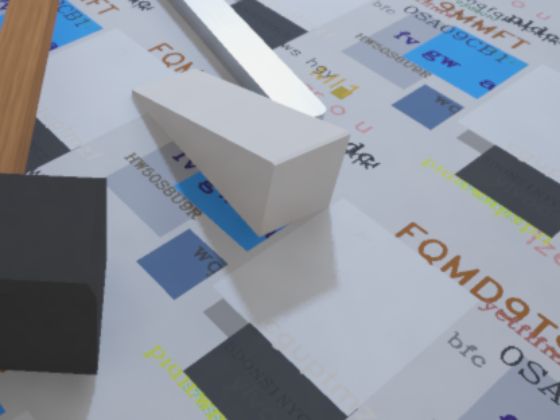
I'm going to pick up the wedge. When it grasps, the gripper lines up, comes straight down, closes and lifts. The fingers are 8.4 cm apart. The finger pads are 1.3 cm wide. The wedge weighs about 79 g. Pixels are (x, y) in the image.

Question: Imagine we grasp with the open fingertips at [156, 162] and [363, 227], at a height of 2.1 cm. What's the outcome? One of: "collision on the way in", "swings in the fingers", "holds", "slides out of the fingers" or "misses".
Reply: slides out of the fingers
